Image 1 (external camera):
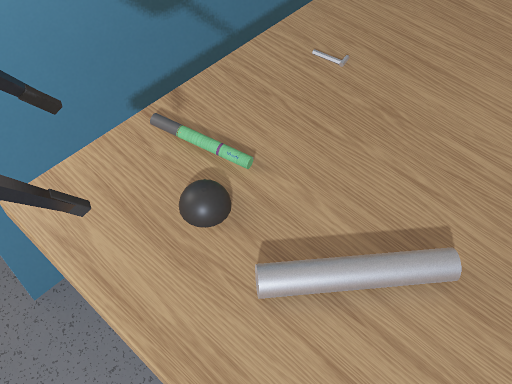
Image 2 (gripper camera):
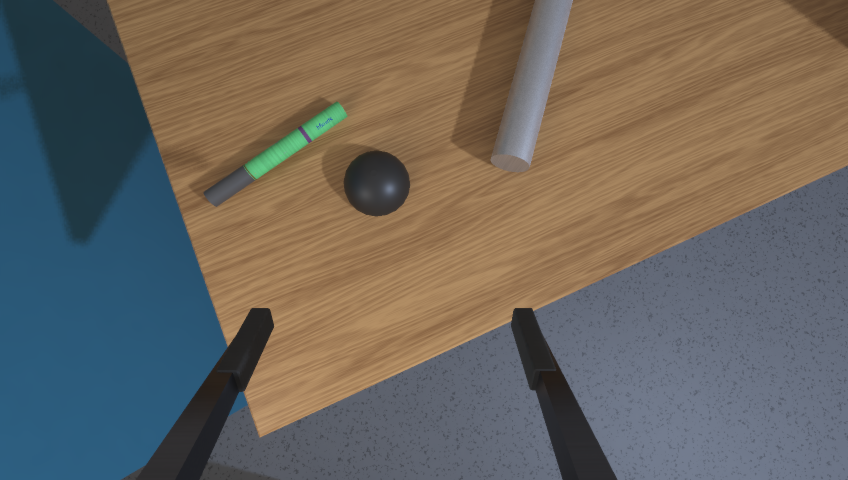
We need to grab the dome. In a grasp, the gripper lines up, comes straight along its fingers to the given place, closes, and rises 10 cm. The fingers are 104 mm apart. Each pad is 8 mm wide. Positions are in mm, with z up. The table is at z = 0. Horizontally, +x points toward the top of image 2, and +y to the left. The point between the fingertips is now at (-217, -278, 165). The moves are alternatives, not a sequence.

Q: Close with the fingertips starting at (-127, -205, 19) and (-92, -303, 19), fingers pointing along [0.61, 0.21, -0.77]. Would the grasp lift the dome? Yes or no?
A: No

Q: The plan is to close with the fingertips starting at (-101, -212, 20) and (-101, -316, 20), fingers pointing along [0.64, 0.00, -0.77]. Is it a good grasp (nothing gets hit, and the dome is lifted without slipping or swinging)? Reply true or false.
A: false
